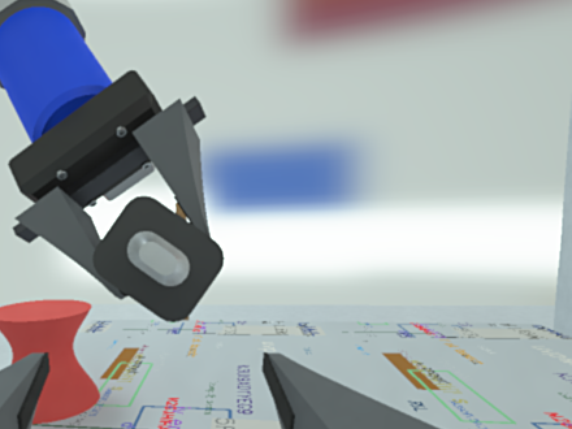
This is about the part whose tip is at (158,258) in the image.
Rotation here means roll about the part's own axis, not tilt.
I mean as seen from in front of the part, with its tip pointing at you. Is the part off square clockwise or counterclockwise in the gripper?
Counterclockwise
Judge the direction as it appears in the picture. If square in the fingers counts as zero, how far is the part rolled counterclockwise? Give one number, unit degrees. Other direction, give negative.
21
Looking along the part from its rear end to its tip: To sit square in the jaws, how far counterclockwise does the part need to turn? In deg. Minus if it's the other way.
21
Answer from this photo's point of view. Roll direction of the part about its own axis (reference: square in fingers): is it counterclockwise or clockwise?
Counterclockwise
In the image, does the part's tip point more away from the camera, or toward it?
Toward
